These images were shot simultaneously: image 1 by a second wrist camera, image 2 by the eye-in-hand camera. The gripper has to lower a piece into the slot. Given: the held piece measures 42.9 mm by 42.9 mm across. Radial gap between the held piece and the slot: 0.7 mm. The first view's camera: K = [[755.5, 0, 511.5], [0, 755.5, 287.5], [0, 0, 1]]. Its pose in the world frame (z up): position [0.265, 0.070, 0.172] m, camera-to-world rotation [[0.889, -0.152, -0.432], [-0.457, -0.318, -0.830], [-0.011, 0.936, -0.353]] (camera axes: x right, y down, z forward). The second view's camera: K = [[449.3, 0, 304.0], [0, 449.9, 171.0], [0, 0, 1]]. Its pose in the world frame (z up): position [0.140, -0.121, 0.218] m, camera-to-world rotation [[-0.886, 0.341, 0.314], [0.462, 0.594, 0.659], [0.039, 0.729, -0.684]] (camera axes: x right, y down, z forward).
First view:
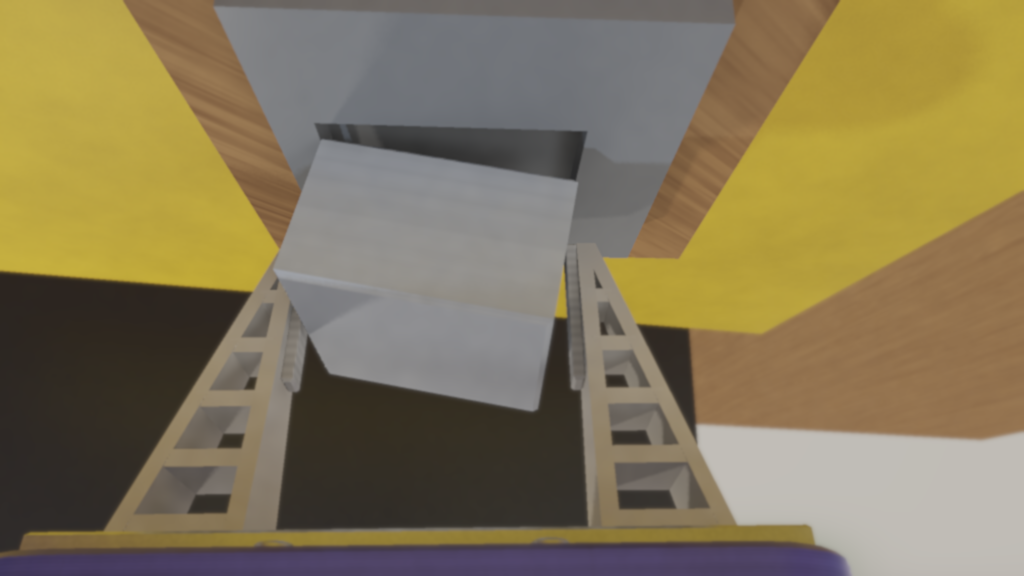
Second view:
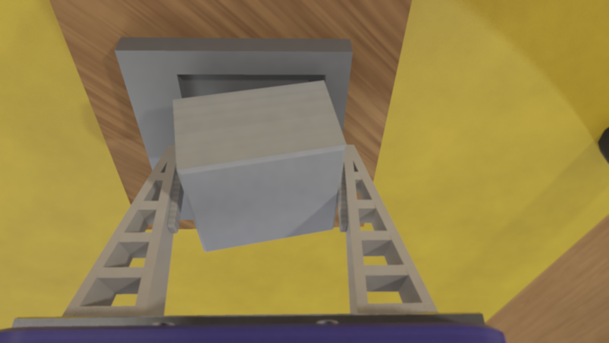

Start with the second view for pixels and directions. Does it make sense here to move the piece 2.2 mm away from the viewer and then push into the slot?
Not yet. Tilt the piece's rear end 11° to the left and 5° toward the viewer, pivoting on its leading end. Then make that move, and push it straight in.
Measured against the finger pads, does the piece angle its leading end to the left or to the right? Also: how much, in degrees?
left, 11°
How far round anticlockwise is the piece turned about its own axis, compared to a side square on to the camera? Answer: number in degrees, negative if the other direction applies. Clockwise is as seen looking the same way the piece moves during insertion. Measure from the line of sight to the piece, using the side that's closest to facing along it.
-4
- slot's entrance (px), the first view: [456, 191]
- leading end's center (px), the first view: [455, 224]
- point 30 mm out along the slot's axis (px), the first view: [449, 343]
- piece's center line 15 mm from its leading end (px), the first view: [437, 294]
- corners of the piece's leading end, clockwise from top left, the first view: [329, 139], [572, 179], [553, 292], [365, 258]
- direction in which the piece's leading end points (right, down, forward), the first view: [0.18, -0.87, 0.45]
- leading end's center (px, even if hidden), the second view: [254, 137]
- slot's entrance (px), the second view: [255, 130]
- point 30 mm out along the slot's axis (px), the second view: [251, 199]
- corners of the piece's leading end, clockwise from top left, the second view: [176, 99], [319, 81], [314, 166], [200, 184]
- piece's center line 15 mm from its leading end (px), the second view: [261, 174]
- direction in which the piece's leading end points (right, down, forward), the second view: [-0.21, -0.78, 0.58]
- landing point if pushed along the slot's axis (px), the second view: [255, 125]
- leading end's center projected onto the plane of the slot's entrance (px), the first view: [456, 196]
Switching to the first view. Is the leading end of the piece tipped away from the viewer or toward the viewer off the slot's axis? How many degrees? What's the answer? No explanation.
away, 6°
